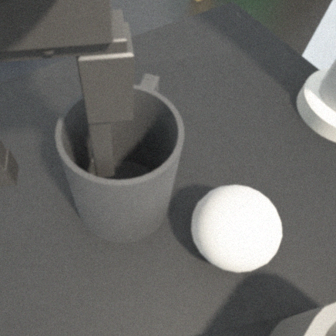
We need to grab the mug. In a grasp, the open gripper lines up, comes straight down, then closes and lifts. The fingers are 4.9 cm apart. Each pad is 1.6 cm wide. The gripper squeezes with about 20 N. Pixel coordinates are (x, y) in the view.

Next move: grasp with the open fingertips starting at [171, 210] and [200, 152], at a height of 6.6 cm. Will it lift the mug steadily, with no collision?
No.
